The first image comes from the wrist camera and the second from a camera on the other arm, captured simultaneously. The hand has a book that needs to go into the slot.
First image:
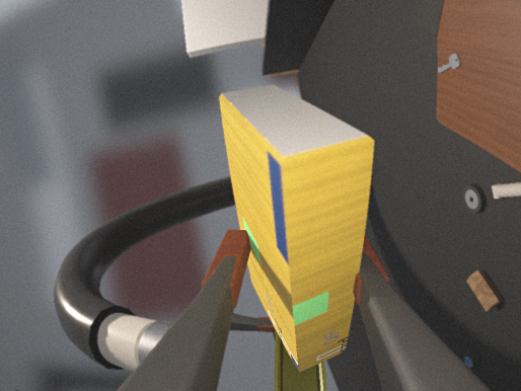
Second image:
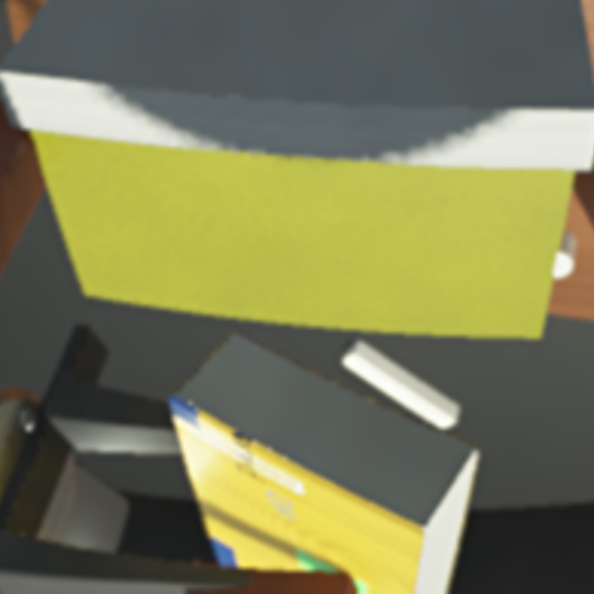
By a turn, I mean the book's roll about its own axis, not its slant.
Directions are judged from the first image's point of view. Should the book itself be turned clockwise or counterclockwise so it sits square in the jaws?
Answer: clockwise
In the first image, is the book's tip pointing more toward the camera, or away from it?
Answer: away
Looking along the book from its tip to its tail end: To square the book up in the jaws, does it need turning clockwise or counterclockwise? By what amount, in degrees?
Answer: counterclockwise, 24°
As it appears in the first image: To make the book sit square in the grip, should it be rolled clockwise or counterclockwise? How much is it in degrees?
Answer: clockwise, 24°
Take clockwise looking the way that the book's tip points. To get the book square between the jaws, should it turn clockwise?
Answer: yes
